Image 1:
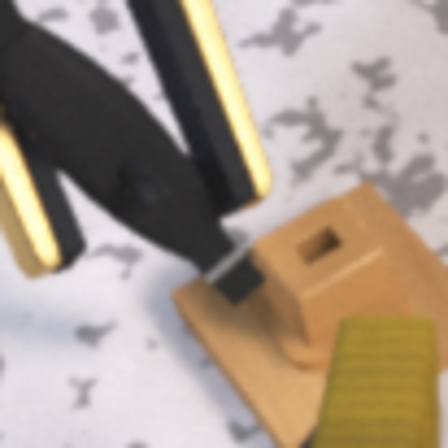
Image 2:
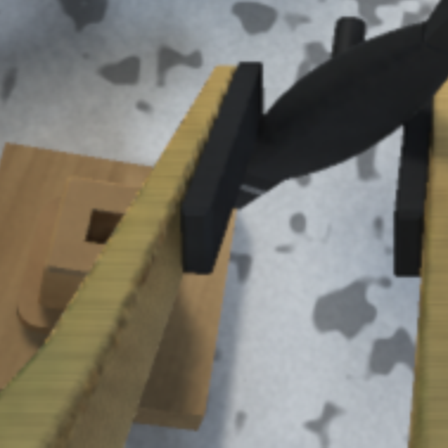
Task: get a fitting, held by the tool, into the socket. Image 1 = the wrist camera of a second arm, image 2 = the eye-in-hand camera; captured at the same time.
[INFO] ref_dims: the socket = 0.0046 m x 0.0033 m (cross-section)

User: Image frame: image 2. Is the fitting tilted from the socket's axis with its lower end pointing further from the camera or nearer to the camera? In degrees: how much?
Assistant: Further, 3 degrees
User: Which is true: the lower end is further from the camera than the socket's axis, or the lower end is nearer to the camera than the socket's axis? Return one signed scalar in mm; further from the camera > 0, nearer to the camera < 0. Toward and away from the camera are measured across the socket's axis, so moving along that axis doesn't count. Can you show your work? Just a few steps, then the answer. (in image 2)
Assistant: Image 2: lower end at (222, 190), socket at (111, 228)
Image 1: lower end at (244, 285), socket at (317, 244)
Let g be the gap along the axis, d the offset away from image 2's camera, and s the offset to the right in image 2
s ≈ 9.6 mm
In image 2 it looks 5.6 mm out along the axis: 0.41 g + 0.91 d - 0.07 s = 5.6
In image 1 it looks -2.4 mm out along the axis: 0.63 g - 0.75 d - 0.21 s = -2.4
Solving: g = 4.9 mm, d = 4.7 mm
Final answer: 4.7
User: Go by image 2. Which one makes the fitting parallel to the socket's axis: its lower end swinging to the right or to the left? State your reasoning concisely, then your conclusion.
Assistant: Lower end at (222, 190)
30 mm back along its center line: (370, 89)
If it were straight, that would be at (280, 35)
The difference has a component of 101.8 px to the right
At about 11.33 px/mm, that's 101.8 / 11.33 = 9.0 mm
Its top leans asin(9.0 / 30) = 17° that way, so its lower end points to the left
Final answer: Right
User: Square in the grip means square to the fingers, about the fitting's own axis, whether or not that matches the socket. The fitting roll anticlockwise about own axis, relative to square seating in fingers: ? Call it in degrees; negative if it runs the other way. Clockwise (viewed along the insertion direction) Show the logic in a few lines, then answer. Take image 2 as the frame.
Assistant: Across its lower end, its midline runs from (203, 184) to (241, 196)
Square in the fingers, that would run from (203, 186) to (241, 194)
So it's rolled about 4° clockwise
Final answer: -4
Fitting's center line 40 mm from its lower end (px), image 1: (19, 50)
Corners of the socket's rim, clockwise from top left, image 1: (291, 245), (326, 225), (343, 243), (307, 264)
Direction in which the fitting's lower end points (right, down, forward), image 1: [0.30, 0.57, 0.77]
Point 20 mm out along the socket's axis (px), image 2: (136, 134)
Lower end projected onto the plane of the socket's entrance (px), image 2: (214, 211)
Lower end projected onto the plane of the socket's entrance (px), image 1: (252, 313)
